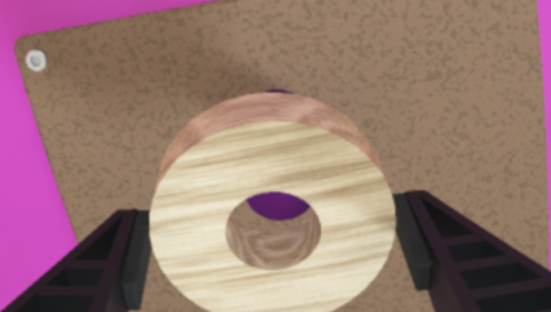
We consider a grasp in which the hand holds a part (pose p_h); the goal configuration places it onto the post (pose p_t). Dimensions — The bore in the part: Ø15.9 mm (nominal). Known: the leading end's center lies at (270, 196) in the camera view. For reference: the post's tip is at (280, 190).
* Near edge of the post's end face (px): (279, 158)
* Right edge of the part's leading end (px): (383, 189)
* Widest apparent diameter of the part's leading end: 226 px
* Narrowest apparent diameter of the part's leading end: 192 px
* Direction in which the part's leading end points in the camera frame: [-0.06, -0.22, 0.97]
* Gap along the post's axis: 2 mm
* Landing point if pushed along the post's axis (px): (270, 190)
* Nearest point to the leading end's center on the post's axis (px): (280, 195)

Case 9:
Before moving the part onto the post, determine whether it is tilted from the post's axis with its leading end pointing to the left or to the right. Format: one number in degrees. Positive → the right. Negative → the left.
-1

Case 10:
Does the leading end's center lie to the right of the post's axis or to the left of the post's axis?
Left

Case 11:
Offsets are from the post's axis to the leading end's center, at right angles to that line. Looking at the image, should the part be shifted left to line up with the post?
No
